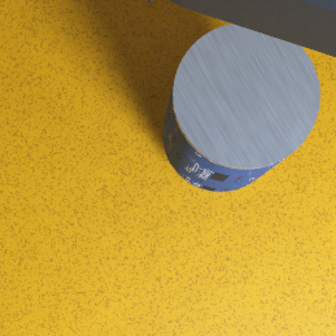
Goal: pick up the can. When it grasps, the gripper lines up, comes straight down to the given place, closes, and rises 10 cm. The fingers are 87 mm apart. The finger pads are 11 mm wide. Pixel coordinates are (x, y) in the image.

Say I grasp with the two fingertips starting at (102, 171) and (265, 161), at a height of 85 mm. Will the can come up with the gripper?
No.
